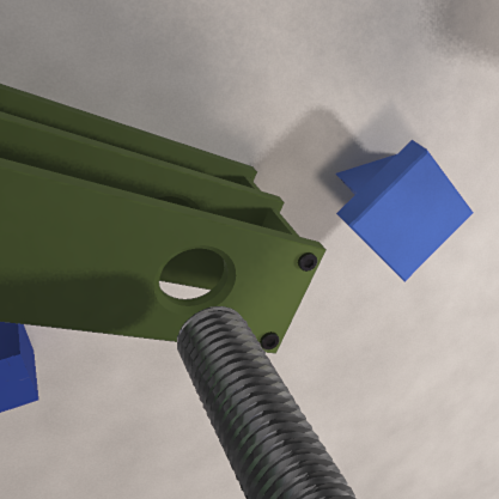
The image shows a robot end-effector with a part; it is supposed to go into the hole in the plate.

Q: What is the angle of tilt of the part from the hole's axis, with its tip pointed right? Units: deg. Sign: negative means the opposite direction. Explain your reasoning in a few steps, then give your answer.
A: Tip at (211, 334)
50 mm back along its center line: (274, 450)
If it were straight, that would be at (269, 455)
The difference has a component of 6.5 px right
At about 4.68 px/mm, that's 6.5 / 4.68 = 1.4 mm
Its tail end leans asin(1.4 / 50) = 2° that way, so its tip points left
=> -2
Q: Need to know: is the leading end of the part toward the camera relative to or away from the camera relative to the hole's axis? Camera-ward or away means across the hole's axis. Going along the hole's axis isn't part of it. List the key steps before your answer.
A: Tip at (211, 334), hole at (196, 280)
Gap along the axis ≈ 21.5 mm
Pushed straight in, it lands at (193, 296)
Its miss has a component of 12.5 px away from the camera
Scale that way ≈ 2.67 px/mm
Offset = 12.5 / 2.67 = 4.7 mm
=> away
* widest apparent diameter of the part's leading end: 67 px
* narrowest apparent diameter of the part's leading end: 49 px
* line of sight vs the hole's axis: 33 deg
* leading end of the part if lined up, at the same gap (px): (215, 317)
